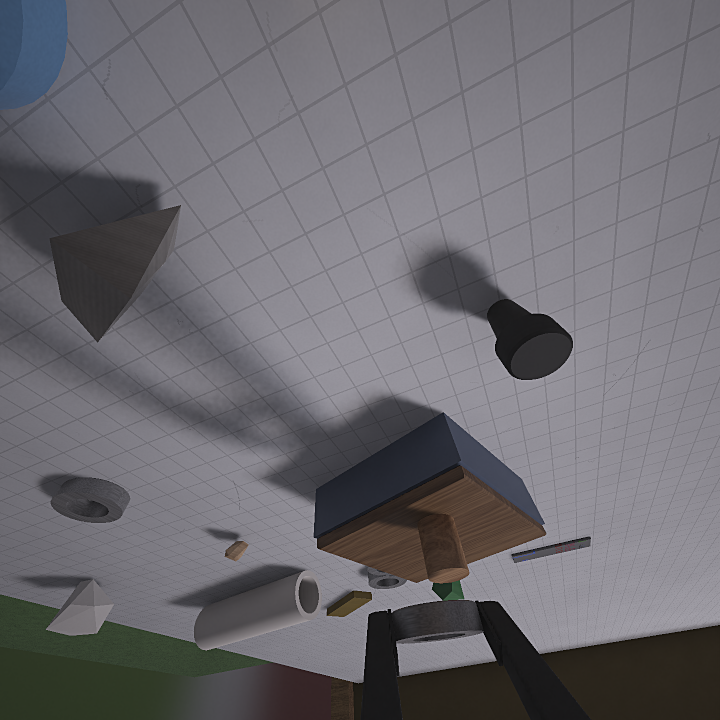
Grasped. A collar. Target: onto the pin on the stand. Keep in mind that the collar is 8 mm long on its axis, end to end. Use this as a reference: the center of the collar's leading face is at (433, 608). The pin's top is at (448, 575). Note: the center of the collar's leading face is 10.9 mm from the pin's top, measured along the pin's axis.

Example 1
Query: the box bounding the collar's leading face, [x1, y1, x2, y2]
[391, 599, 475, 616]
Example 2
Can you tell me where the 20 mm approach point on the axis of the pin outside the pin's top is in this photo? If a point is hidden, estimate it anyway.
(464, 639)
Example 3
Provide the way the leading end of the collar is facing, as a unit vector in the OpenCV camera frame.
[-0.08, -0.69, 0.72]
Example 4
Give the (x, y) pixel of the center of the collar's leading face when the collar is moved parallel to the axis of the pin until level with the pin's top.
(426, 575)
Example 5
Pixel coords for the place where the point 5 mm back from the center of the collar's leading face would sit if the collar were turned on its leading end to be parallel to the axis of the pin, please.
(436, 625)
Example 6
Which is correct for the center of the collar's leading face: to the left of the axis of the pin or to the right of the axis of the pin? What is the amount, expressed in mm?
8.8 mm left
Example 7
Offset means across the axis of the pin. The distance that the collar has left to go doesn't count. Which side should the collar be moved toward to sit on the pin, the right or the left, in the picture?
right
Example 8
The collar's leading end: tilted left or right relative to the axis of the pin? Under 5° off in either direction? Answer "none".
none
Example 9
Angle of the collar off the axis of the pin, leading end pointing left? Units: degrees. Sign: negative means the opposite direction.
-1
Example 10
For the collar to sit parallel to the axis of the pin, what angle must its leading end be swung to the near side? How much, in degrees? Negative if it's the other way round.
-6
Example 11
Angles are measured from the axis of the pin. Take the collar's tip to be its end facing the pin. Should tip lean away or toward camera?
away
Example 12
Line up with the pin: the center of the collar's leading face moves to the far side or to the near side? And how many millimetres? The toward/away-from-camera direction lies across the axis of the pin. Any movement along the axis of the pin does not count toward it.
5.0 mm to the far side
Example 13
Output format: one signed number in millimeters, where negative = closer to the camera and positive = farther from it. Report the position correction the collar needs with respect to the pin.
5.0
